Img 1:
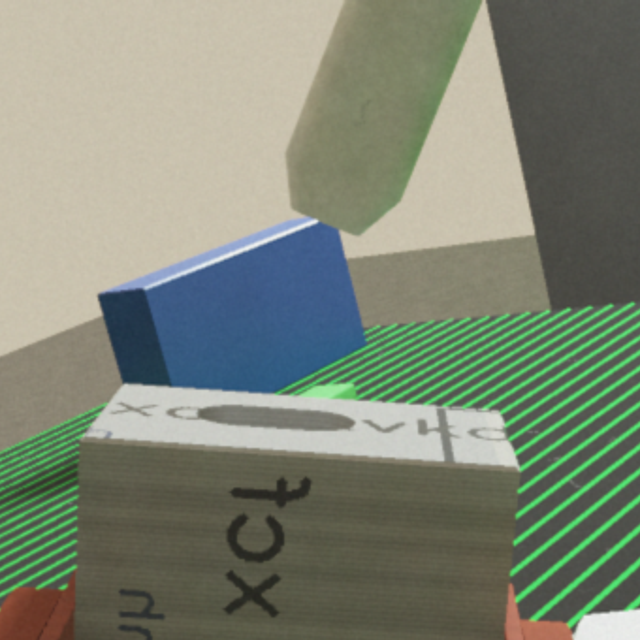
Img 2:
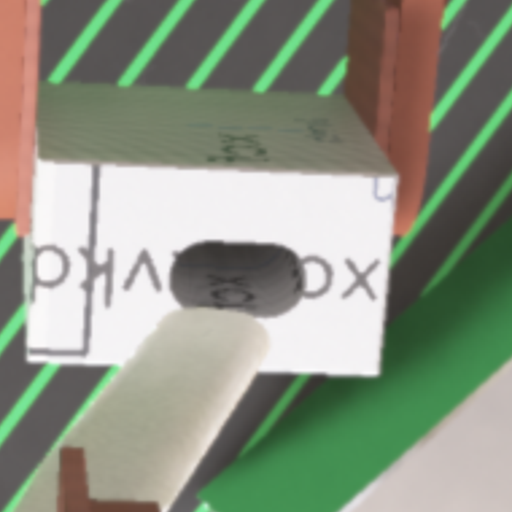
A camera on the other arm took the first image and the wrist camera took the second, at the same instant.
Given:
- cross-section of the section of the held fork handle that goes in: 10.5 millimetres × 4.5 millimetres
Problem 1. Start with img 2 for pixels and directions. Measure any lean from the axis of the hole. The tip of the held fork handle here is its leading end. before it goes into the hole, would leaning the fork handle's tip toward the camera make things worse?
no
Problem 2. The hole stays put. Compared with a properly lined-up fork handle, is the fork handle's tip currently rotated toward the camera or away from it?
The tip is rotated 6.5° away from the camera.
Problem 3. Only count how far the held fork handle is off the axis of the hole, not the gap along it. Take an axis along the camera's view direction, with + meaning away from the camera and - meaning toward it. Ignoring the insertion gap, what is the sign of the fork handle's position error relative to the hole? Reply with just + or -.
-
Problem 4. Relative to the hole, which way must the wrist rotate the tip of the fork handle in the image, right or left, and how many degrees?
Left, 16.9 degrees
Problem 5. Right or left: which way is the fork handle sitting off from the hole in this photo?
left
